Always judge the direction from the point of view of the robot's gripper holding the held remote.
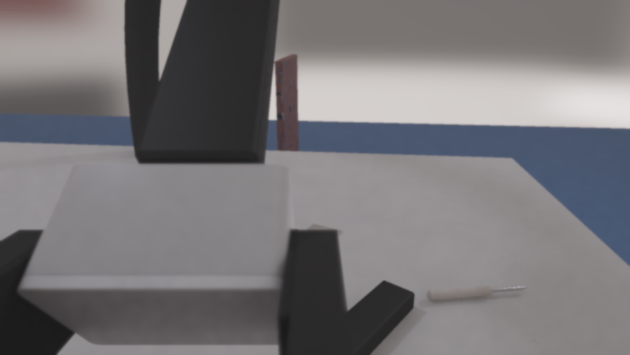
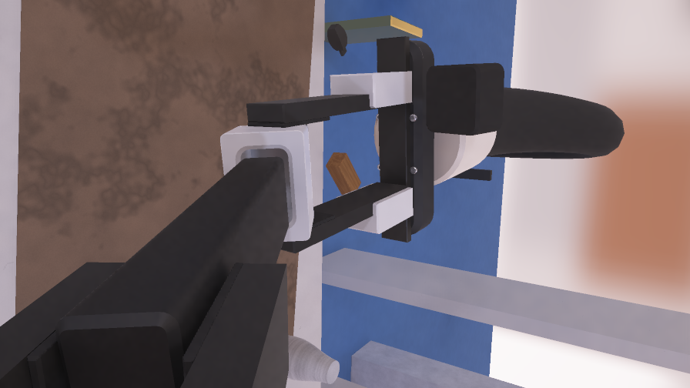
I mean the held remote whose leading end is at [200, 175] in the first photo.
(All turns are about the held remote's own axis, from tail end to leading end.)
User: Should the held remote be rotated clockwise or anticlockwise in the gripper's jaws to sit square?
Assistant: Clockwise
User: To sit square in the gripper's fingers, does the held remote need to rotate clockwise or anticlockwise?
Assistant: Clockwise
